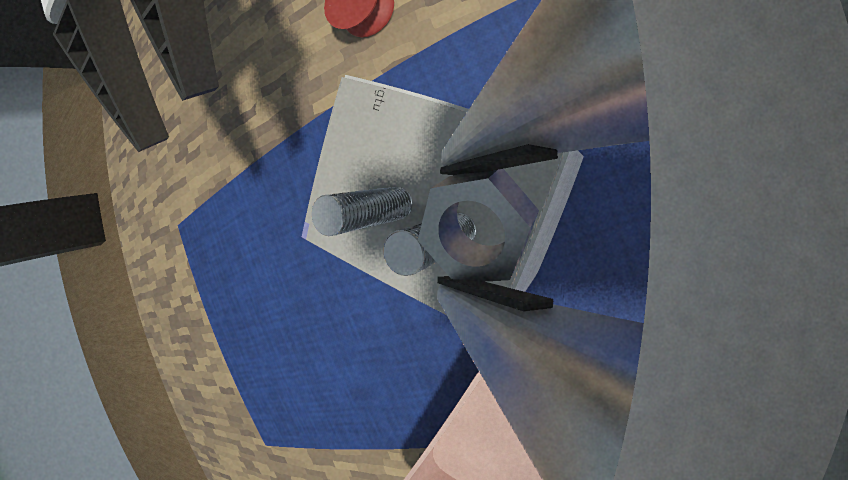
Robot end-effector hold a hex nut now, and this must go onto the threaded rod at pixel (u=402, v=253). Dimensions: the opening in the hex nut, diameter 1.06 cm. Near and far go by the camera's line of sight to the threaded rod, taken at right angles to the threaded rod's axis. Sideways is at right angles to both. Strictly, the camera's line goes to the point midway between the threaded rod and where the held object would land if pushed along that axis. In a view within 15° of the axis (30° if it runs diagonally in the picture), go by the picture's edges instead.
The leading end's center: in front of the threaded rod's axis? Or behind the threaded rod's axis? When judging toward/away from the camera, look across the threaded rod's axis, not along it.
in front
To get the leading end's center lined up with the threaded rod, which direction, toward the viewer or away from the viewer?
away
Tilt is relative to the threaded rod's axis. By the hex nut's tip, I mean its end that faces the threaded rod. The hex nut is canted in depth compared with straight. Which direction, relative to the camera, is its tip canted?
Toward the camera
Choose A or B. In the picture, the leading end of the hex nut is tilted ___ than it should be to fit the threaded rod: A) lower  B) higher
B
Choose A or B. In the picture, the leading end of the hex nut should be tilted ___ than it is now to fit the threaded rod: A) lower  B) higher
A
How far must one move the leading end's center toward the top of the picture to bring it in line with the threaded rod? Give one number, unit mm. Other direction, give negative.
-0.5
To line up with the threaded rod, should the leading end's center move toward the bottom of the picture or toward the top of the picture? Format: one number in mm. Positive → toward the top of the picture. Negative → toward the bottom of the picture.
-0.5
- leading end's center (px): x=486, y=216
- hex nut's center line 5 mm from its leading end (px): x=477, y=226
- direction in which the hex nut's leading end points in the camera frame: [0.42, -0.36, 0.83]
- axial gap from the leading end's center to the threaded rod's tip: 6.1 mm
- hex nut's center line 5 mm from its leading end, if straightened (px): x=477, y=220
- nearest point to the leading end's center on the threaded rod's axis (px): x=387, y=259
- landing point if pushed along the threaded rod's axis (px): x=495, y=213
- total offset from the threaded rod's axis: 21.6 mm
